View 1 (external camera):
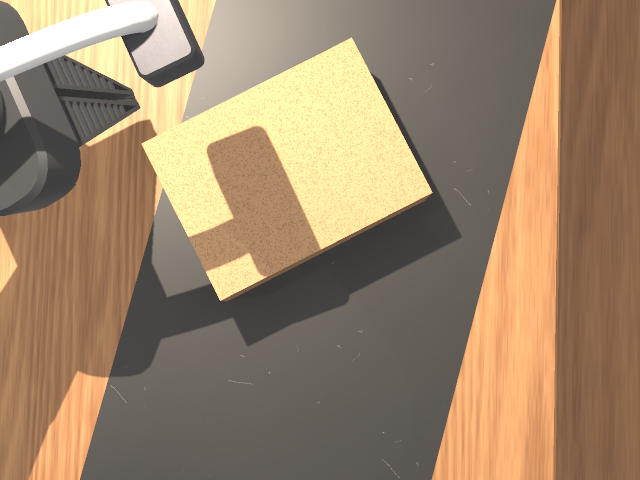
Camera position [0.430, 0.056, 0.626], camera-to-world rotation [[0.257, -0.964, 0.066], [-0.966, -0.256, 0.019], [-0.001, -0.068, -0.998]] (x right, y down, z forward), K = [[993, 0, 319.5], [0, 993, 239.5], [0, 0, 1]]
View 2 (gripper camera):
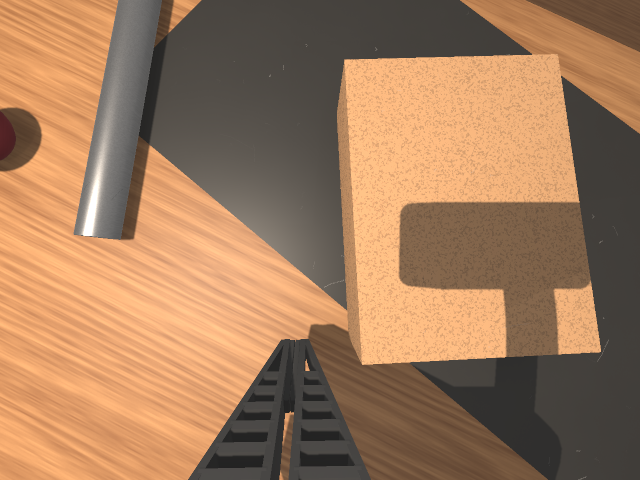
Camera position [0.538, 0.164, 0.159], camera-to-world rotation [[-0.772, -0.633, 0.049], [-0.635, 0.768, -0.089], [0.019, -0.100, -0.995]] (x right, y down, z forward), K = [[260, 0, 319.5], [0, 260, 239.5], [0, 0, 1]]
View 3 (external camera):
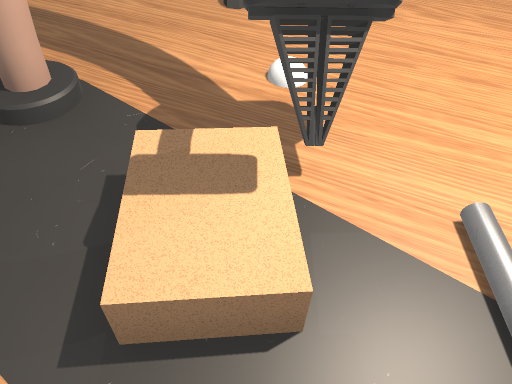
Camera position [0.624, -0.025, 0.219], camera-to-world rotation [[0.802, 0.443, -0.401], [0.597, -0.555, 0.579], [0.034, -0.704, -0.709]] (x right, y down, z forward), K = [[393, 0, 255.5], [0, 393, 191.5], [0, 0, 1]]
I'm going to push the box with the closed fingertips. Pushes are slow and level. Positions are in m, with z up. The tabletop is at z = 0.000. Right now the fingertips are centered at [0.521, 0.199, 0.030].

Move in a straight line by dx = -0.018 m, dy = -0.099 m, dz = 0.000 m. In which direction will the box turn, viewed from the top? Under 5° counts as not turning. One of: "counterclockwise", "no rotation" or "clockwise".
counterclockwise

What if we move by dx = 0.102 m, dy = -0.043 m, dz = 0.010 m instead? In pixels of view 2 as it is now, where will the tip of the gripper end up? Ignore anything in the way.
[187, 139]
